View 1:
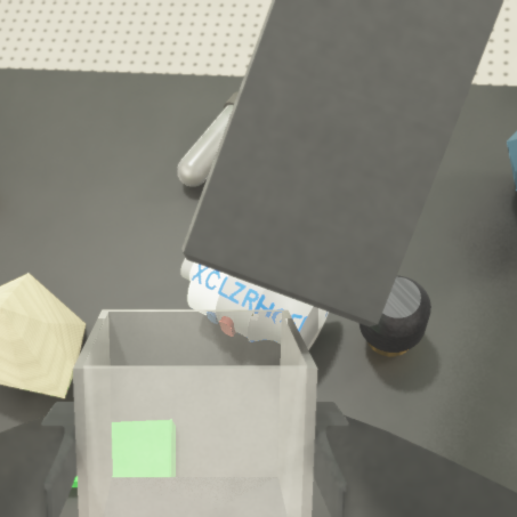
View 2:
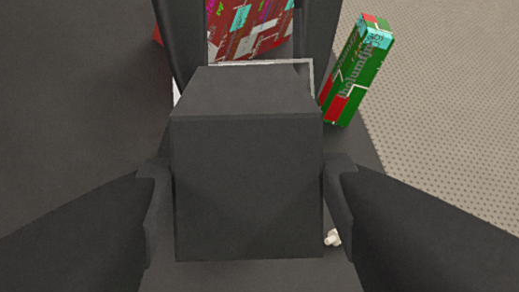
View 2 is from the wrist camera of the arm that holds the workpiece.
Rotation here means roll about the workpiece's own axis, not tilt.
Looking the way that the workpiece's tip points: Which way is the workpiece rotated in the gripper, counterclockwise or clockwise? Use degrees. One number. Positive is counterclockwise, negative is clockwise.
0
